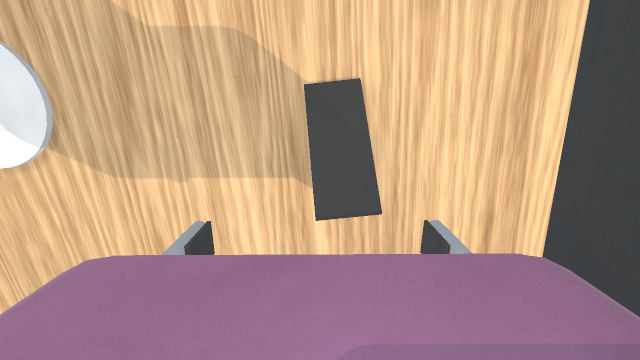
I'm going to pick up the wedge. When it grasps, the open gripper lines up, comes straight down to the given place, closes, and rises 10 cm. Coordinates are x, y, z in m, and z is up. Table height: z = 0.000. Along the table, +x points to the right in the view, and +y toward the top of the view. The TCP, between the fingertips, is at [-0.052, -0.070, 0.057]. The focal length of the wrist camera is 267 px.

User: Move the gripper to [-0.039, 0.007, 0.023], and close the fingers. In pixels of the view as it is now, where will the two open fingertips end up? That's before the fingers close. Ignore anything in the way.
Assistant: [244, 81] and [437, 81]

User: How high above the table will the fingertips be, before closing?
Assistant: 0.023 m

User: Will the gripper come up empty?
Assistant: Yes
